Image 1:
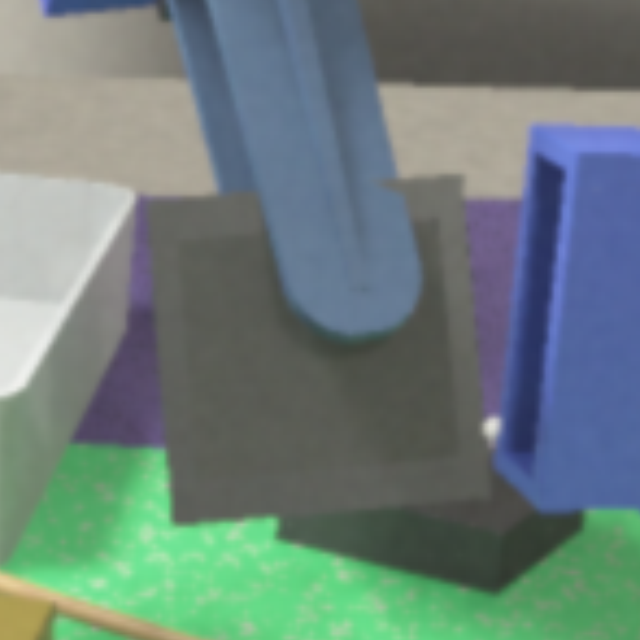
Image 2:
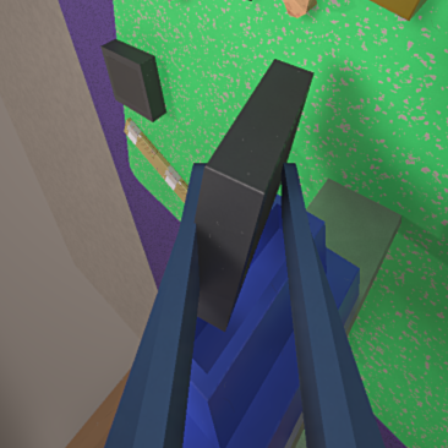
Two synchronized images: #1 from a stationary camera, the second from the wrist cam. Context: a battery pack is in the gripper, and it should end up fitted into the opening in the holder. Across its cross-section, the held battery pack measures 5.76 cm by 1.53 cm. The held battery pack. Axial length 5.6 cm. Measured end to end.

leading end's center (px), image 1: x=473, y=335
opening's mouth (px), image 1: x=533, y=315
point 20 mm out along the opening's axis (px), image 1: x=430, y=314
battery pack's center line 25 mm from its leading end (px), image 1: x=335, y=347
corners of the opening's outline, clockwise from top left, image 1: x=534, y=150, x=566, y=169, x=532, y=481, x=502, y=453
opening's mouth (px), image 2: x=248, y=273
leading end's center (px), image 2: x=238, y=235
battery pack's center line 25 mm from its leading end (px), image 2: x=251, y=185
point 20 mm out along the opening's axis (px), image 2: x=242, y=235
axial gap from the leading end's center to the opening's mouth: 13.2 mm
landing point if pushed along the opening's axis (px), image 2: x=241, y=259
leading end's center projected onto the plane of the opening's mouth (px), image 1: x=541, y=335

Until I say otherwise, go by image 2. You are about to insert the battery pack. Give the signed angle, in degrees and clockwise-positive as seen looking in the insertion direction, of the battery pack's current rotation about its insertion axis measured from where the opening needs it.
-18°

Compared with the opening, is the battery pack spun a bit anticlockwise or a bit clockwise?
anticlockwise

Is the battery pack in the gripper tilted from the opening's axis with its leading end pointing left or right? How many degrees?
16° left

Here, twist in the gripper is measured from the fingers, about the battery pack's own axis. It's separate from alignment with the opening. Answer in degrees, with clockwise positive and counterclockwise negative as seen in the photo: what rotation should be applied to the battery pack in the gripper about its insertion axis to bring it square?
-21°

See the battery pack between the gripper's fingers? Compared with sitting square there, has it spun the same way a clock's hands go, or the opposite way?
It has spun the same way as a clock's hands, by 21°.

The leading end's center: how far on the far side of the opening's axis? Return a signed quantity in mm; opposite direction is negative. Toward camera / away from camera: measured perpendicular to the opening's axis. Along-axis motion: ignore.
5.4

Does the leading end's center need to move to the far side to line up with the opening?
no

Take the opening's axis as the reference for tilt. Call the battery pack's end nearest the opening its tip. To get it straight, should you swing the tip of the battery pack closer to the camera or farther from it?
closer

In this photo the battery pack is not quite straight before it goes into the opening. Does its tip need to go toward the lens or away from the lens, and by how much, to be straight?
Toward the lens, 3°
